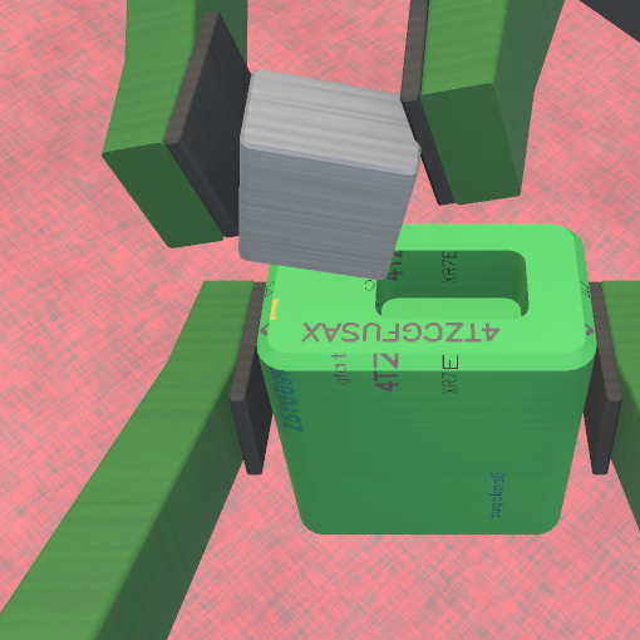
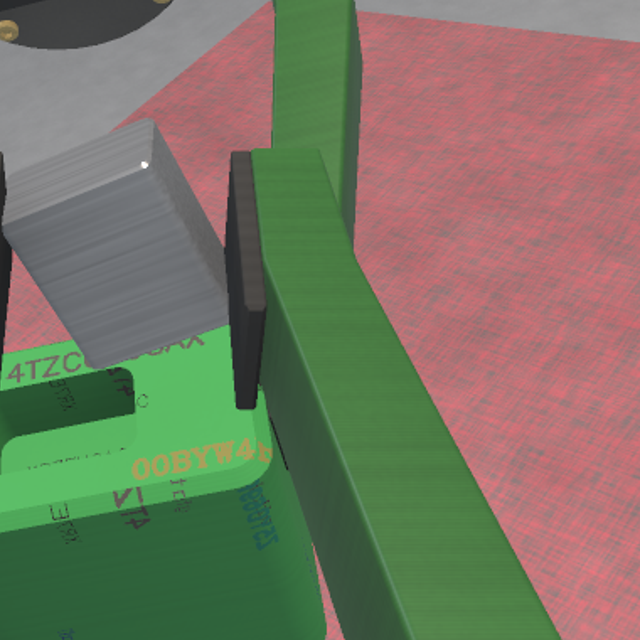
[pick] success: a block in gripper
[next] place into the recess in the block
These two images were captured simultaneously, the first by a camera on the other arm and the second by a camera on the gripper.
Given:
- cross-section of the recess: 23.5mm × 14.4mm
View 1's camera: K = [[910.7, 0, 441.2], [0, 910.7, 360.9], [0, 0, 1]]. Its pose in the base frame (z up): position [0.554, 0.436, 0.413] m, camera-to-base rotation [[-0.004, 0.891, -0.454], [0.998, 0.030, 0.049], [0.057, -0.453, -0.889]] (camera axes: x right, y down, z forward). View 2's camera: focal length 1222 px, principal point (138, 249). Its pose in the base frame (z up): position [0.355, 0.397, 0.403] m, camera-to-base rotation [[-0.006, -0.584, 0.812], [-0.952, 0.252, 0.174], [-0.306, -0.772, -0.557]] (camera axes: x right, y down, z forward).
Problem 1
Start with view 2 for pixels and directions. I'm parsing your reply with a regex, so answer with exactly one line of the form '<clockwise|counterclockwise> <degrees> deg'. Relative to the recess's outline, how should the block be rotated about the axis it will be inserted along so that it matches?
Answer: counterclockwise 2 deg

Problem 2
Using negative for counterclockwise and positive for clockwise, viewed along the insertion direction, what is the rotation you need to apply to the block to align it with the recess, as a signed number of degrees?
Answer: -2°

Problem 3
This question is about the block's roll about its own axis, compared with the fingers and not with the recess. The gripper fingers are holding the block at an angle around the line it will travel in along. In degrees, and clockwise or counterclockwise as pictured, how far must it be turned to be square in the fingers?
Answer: 3 degrees, counterclockwise

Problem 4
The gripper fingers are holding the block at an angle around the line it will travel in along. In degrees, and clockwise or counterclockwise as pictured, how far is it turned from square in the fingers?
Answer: 3 degrees, clockwise

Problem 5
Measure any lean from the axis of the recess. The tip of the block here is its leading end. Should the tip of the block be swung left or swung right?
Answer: It should be swung left.

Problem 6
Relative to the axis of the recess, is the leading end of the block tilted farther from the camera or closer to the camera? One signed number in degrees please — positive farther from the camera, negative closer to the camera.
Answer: -15

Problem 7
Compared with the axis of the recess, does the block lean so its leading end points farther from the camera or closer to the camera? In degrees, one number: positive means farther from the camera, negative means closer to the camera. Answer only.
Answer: -15
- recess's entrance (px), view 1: (451, 283)
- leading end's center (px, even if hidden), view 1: (317, 236)
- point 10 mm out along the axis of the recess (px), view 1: (452, 237)
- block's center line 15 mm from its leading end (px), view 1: (327, 173)
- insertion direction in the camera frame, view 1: [0.00, 0.61, 0.79]
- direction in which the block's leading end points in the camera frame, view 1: [-0.20, 0.41, 0.89]
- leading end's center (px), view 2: (165, 320)
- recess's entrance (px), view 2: (53, 420)
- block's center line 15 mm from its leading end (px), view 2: (113, 234)
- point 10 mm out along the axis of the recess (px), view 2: (31, 378)
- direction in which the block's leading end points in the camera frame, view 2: [0.44, 0.74, 0.50]
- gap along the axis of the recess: 12.9 mm
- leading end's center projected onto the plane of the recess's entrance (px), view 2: (186, 378)
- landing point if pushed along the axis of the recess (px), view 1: (326, 296)
